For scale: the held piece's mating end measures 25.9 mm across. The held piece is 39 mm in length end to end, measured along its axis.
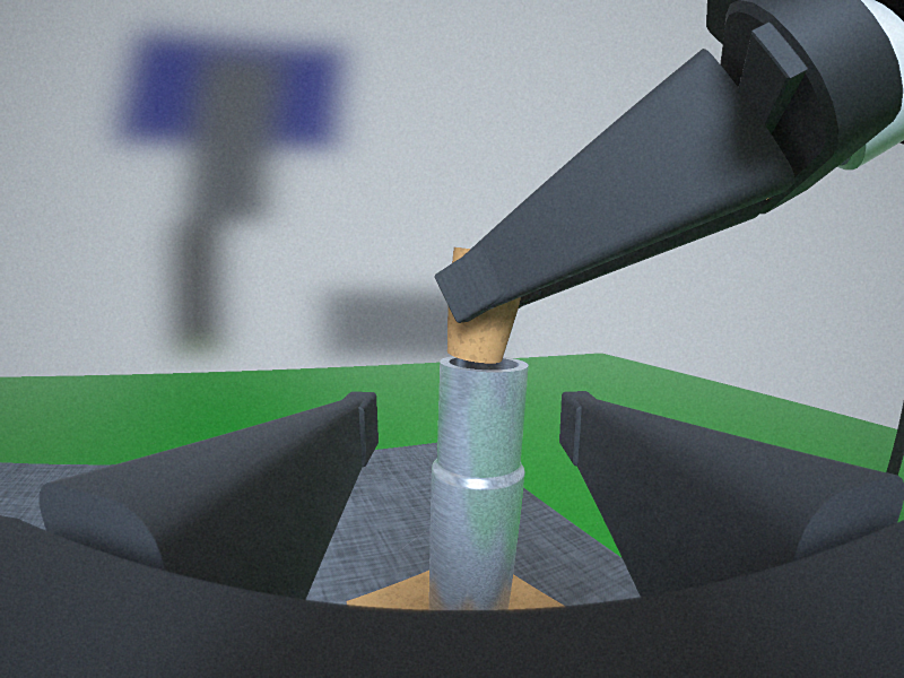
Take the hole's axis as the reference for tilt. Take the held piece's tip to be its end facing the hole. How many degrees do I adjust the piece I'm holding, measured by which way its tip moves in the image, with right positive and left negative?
7°
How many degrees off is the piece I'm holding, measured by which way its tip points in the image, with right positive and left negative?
-7°
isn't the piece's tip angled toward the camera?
no
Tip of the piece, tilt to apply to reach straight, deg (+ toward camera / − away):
2°
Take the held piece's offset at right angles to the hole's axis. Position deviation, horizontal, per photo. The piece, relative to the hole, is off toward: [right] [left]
Left
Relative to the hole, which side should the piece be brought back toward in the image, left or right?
Right
